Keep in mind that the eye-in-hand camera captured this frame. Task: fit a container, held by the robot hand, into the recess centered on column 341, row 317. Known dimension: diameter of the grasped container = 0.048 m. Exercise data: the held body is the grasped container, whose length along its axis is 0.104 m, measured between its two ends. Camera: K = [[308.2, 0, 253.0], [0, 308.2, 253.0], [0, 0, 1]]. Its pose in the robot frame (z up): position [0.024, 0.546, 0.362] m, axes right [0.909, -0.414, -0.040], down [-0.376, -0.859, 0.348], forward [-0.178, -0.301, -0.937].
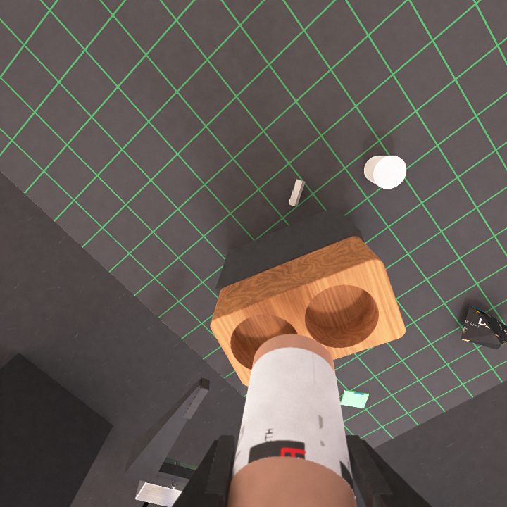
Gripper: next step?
Tilt the container's tail end 5.3° right, pivoting on its leading end. Move the container 37.1 mm right and 4.7 mm to the near side. Then push it straight in.
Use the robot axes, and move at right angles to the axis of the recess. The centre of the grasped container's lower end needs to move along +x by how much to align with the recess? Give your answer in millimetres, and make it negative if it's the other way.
37.4
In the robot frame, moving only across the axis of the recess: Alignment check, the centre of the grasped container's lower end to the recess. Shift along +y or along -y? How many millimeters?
0.7 mm -y
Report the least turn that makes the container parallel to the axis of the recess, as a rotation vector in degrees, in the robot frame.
[1, 5, 0]
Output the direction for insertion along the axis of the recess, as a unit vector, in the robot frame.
[0.00, 0.00, -1.00]
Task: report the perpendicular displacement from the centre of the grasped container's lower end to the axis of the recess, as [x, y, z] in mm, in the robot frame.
[37.4, -0.7, 0.0]
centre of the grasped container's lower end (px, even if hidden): [293, 365]
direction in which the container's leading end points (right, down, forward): [0.13, -0.37, 0.92]
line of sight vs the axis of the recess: 34.4°
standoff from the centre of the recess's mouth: 30.5 mm
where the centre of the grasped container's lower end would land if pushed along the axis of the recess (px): [289, 335]
